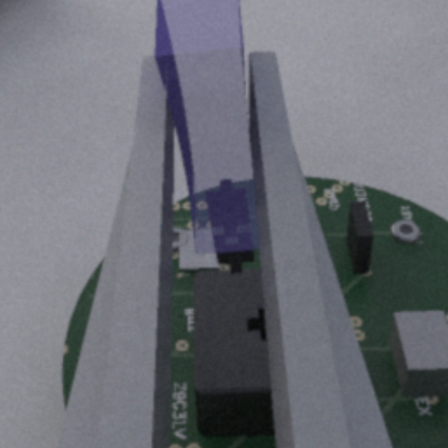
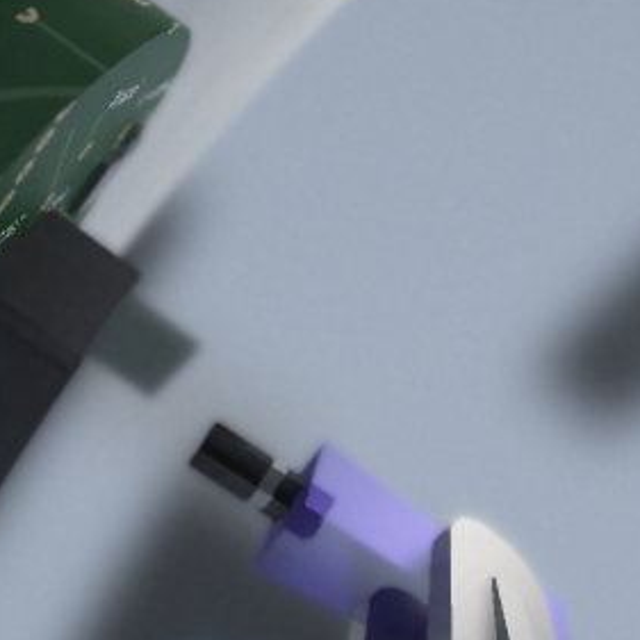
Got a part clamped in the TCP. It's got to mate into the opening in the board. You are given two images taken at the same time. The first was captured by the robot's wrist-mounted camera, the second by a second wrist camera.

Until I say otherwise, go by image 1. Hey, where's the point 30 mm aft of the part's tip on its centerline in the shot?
(207, 76)

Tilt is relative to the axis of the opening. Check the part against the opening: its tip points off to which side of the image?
Right

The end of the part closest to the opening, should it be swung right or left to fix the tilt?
It should be swung left.

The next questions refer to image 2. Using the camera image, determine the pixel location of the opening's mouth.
(58, 397)

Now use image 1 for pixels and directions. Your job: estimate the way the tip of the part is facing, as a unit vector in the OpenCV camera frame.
[0.12, 0.75, 0.66]

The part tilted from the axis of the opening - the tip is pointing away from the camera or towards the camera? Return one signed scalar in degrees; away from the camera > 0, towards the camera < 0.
+6

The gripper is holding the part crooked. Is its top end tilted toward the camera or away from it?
toward

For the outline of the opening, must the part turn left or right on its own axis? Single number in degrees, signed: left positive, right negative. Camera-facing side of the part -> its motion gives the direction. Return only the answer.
0

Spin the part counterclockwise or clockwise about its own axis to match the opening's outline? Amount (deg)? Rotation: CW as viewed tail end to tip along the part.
0°

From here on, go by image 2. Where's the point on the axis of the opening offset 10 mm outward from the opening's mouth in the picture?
(154, 463)

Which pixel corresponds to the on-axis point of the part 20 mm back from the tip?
(392, 566)

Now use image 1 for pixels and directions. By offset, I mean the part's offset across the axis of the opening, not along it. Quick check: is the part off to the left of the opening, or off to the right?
It's off to the left.

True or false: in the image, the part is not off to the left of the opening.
False

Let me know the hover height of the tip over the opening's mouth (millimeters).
12.0 mm

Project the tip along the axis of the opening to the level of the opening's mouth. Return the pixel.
(236, 321)

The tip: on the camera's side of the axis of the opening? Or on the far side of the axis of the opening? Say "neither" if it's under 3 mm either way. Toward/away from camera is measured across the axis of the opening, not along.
neither

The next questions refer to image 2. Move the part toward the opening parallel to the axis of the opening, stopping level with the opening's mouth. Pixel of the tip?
(83, 360)

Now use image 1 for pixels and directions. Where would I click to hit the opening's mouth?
(267, 323)

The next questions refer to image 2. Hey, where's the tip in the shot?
(200, 442)

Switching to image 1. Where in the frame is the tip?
(236, 259)
